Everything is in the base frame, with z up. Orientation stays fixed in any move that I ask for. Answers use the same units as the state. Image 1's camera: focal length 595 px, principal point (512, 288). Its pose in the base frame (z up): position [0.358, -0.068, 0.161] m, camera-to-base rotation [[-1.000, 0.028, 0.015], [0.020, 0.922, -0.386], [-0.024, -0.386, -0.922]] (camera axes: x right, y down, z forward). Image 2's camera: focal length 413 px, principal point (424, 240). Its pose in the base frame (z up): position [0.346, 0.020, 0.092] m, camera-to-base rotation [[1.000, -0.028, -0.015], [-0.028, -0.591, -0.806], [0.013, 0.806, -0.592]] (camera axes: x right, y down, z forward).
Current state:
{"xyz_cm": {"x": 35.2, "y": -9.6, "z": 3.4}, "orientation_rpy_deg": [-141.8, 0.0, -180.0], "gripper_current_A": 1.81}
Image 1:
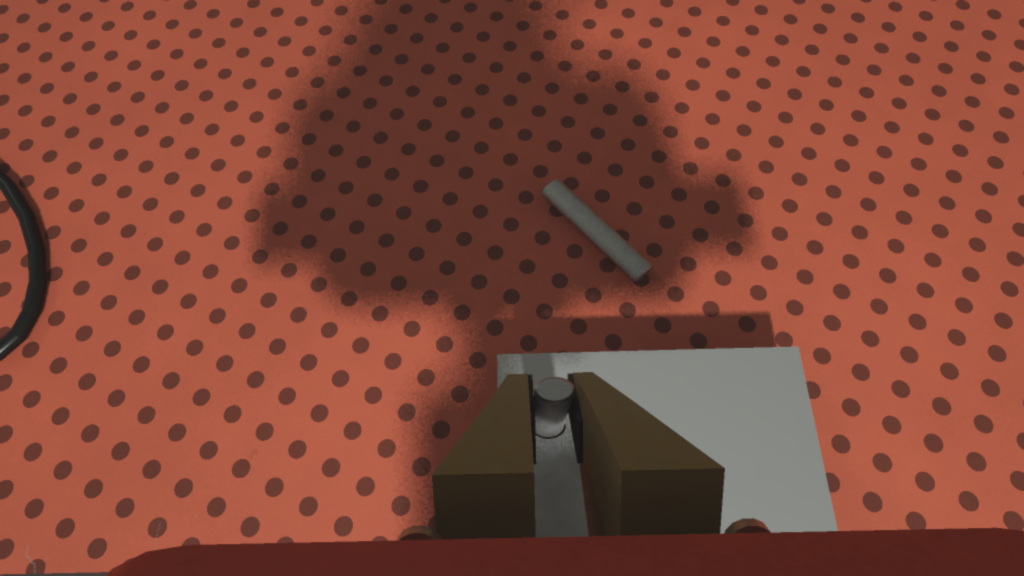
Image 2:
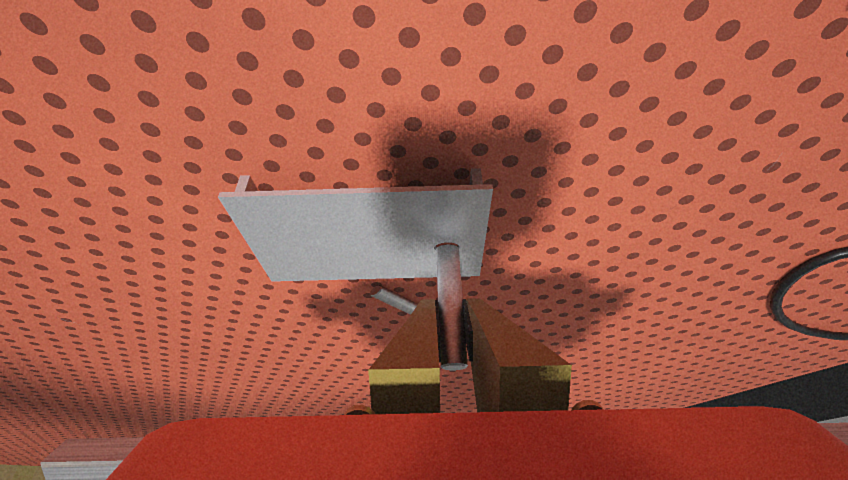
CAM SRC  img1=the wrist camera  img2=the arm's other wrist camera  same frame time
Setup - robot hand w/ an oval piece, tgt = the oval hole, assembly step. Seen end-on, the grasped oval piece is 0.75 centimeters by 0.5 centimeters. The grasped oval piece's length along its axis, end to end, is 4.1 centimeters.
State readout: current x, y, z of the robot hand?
{"x": 35.2, "y": -9.6, "z": 3.4}
